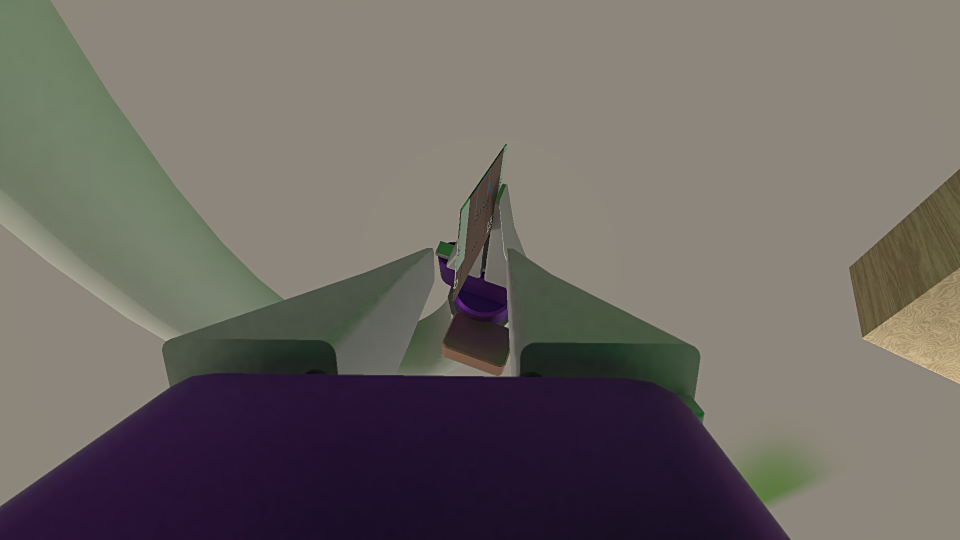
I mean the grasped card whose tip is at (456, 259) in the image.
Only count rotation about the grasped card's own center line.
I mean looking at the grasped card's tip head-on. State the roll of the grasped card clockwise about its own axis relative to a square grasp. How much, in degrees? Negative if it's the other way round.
-5.5
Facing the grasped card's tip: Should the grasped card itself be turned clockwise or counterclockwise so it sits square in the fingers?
clockwise
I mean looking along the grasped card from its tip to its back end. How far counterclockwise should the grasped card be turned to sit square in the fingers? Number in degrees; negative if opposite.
-5.5
